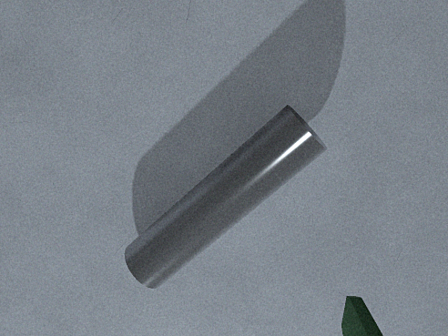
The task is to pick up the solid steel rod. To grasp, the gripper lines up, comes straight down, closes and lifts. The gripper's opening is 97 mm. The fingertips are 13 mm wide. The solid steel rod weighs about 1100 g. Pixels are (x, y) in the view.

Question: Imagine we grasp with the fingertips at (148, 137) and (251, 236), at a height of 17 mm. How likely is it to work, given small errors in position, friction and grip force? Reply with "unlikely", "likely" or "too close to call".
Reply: too close to call
